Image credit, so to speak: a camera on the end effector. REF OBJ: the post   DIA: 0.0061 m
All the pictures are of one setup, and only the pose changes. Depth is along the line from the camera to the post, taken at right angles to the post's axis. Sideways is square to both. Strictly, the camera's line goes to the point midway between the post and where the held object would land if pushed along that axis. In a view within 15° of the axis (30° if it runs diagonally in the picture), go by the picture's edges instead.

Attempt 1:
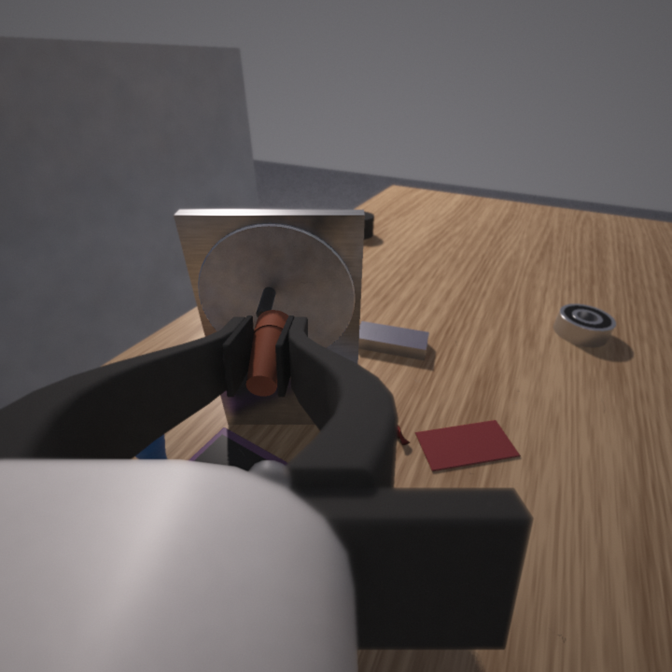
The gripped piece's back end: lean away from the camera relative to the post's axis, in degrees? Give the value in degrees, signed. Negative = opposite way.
4
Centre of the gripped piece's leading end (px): (275, 324)
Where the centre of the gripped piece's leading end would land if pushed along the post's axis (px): (278, 312)
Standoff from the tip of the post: 9.3 mm

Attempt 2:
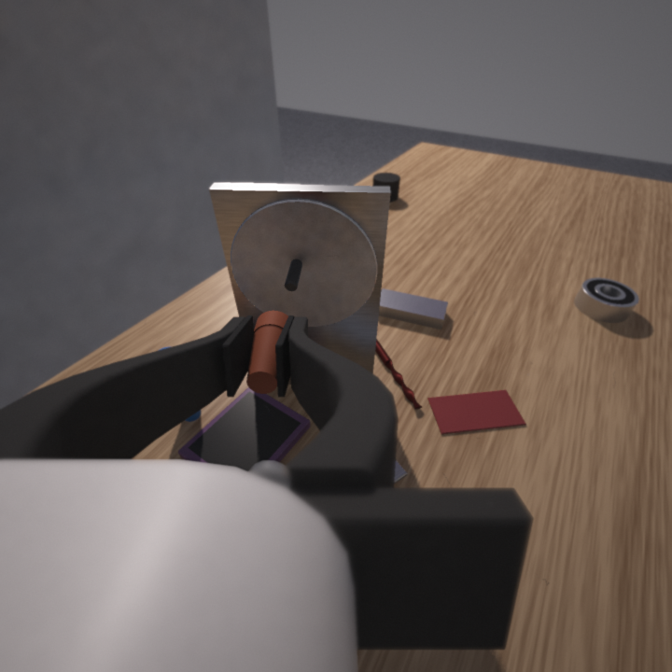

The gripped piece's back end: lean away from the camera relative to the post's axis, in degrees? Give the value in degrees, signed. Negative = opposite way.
-7
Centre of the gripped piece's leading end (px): (275, 325)
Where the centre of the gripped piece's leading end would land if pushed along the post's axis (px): (286, 286)
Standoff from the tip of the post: 27.5 mm

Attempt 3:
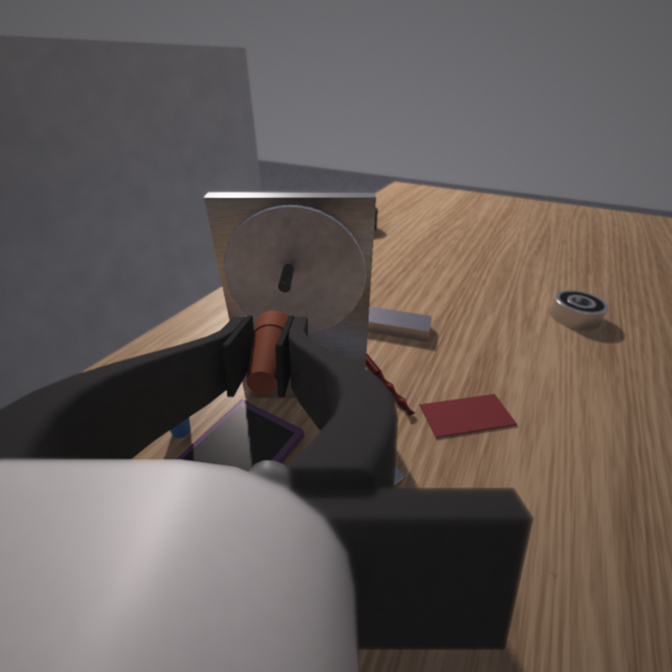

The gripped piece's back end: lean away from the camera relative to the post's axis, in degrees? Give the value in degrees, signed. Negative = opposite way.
0
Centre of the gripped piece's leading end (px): (275, 325)
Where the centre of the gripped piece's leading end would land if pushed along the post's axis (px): (284, 287)
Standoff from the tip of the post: 31.6 mm

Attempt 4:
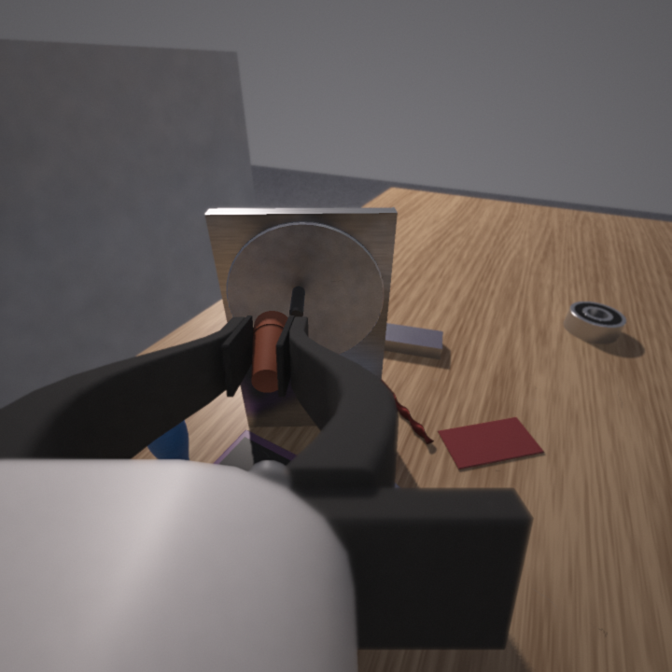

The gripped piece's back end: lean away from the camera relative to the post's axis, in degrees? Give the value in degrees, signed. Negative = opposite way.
-2
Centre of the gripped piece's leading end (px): (273, 326)
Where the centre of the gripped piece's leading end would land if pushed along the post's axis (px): (275, 315)
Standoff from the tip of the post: 8.3 mm

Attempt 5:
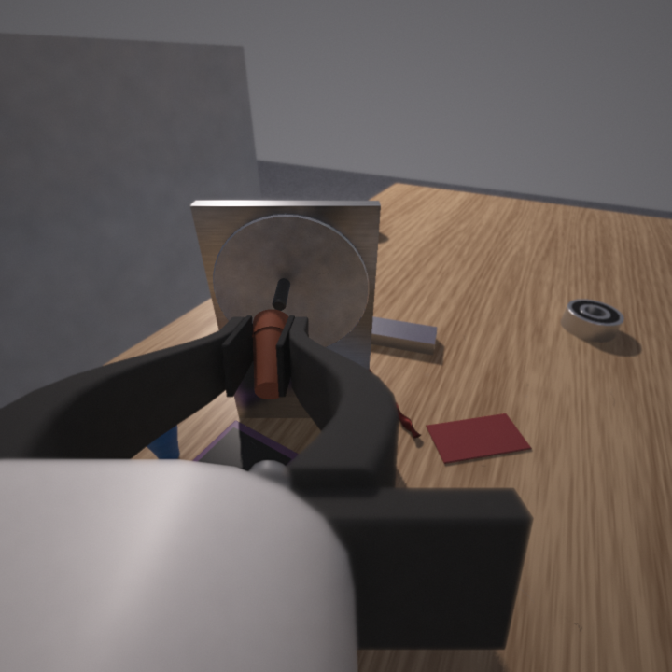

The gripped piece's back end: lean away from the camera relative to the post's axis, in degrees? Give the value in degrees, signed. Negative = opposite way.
8
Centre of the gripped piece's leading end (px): (272, 322)
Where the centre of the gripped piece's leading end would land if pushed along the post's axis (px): (276, 306)
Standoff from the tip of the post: 12.2 mm

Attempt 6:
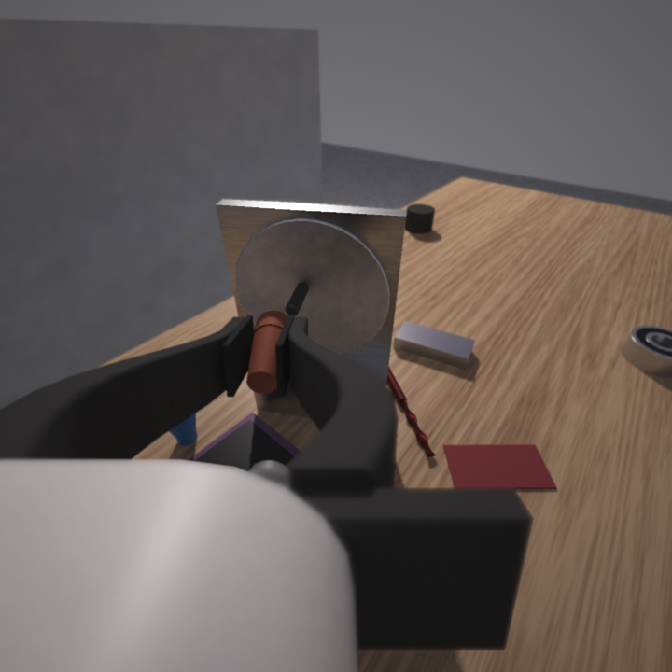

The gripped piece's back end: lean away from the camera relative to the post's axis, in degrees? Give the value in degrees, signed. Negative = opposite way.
-6
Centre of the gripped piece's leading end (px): (275, 325)
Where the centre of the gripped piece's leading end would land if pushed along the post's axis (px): (282, 311)
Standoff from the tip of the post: 10.2 mm

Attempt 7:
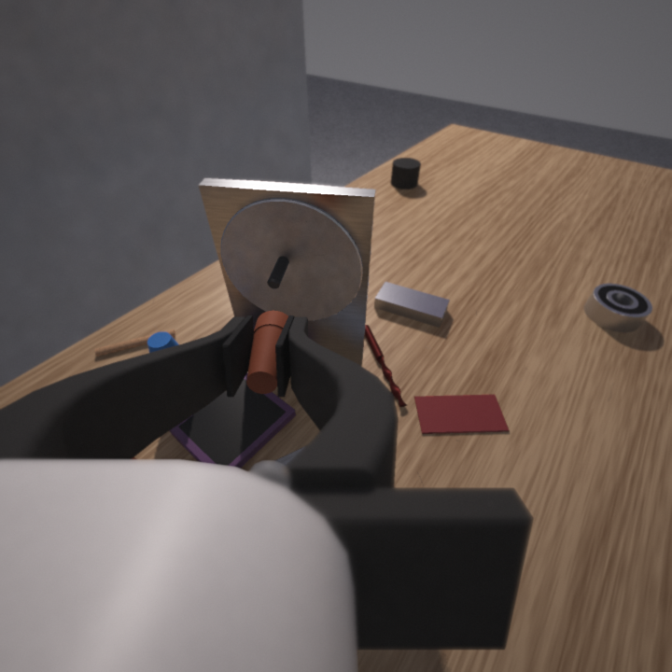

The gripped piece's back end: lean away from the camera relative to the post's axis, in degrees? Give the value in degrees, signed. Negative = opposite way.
-13
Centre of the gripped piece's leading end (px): (275, 325)
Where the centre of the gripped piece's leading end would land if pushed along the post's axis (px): (292, 280)
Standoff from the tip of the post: 30.5 mm

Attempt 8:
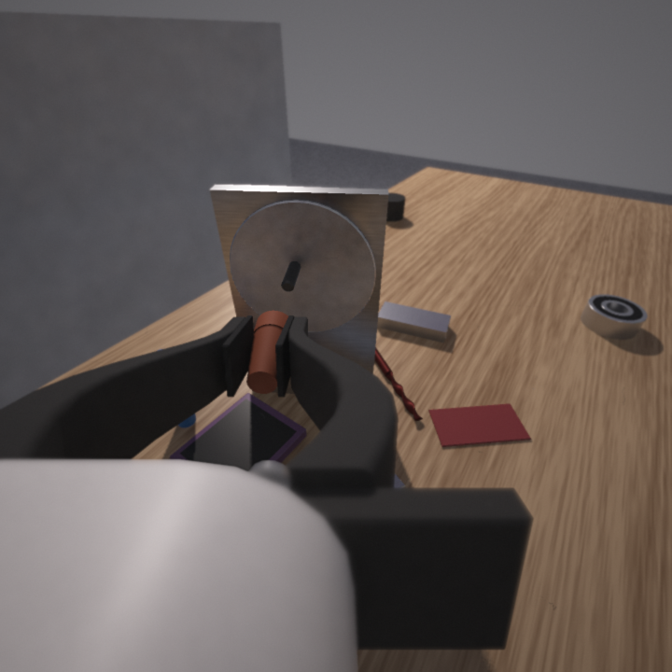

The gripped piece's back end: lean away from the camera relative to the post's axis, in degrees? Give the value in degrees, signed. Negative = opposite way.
-4
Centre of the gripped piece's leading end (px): (275, 325)
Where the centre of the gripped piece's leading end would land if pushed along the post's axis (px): (287, 291)
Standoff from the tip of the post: 26.5 mm
